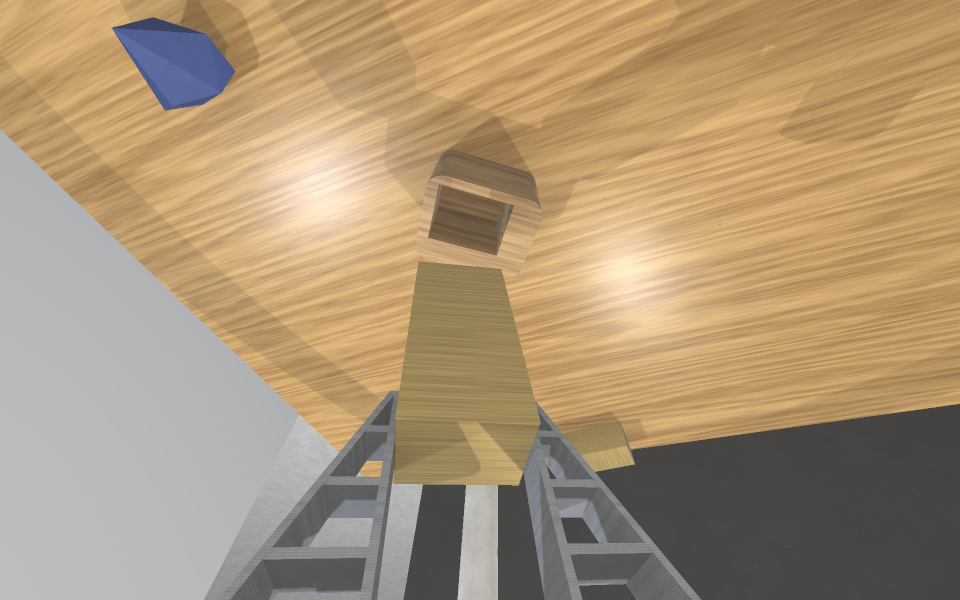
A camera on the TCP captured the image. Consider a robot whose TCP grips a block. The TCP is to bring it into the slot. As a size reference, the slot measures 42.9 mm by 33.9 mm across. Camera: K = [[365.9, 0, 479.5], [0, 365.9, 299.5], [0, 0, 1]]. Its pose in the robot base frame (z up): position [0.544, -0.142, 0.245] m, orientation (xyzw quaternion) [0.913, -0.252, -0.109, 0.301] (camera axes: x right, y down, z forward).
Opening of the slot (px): [469, 222]
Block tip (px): [457, 291]
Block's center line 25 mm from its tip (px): [458, 322]
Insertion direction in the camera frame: [0.05, -0.60, 0.80]
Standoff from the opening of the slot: 51.7 mm
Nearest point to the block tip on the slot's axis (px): [461, 270]
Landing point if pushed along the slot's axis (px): [465, 241]

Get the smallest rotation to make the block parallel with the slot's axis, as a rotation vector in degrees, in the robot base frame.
[0, -8, 0]

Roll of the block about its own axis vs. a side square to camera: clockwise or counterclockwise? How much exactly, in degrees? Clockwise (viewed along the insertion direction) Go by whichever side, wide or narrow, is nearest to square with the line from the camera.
8° clockwise

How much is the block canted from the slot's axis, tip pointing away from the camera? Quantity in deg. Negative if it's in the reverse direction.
5

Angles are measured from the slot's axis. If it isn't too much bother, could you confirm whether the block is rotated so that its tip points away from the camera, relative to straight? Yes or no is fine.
Yes

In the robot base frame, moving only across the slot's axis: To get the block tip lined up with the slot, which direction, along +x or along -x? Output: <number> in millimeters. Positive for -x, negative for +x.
-8.8

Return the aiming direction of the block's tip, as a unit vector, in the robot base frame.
[-0.14, 0.00, -0.99]

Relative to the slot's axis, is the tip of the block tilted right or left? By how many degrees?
6° left

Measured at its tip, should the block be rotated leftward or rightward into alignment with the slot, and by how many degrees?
Rightward, 6°

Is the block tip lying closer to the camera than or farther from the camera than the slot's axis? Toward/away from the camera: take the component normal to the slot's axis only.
Farther

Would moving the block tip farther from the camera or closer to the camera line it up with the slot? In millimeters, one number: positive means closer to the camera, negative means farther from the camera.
12.6

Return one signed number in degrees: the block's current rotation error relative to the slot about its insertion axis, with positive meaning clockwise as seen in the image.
-7

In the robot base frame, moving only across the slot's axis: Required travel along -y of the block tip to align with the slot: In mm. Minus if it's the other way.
-9.1
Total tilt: 8°
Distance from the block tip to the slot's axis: 12.6 mm
